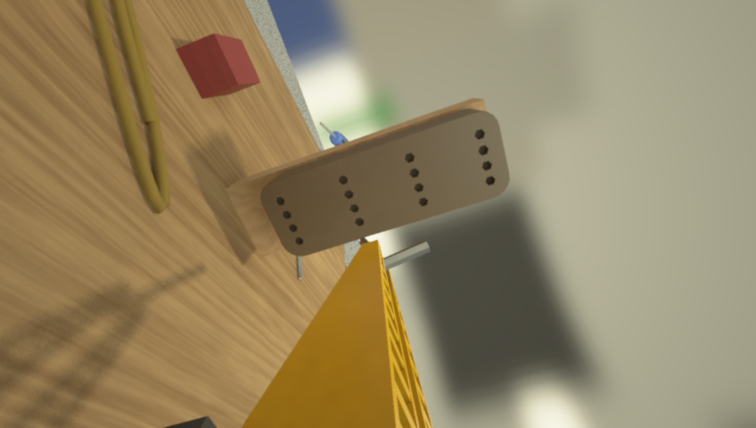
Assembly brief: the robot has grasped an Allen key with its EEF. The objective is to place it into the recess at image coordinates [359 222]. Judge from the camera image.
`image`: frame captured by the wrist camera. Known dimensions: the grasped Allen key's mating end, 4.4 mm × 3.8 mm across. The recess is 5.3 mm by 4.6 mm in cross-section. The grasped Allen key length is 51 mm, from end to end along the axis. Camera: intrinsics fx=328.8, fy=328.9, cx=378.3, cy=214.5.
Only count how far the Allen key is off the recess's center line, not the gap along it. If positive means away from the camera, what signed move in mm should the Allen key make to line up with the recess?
+2 mm
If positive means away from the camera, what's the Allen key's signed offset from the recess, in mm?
-2 mm
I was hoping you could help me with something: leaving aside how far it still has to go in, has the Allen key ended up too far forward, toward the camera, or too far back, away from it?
forward
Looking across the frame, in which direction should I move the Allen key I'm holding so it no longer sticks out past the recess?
To the left.
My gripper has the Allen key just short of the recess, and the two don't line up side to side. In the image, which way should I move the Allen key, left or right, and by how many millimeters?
Left, 4 mm
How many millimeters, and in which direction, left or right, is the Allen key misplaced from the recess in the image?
4 mm, right
